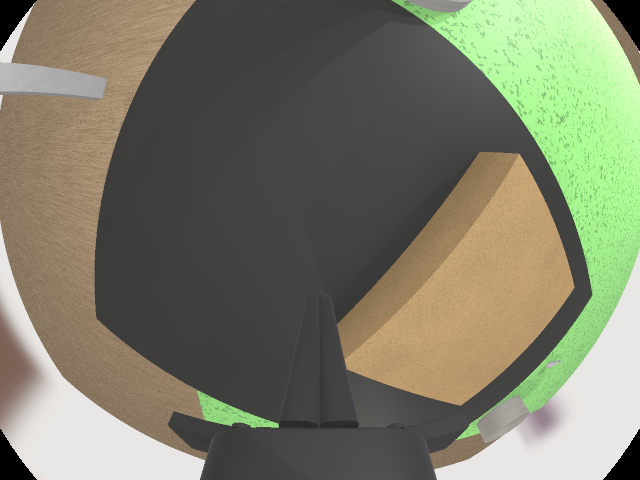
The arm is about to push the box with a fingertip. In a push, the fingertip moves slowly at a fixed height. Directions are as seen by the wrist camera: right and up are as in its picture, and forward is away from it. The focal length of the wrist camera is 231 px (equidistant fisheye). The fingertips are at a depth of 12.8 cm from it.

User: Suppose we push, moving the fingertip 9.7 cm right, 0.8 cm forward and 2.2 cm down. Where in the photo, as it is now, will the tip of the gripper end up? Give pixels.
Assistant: (457, 317)

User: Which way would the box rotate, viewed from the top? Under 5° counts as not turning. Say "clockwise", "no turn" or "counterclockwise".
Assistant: no turn
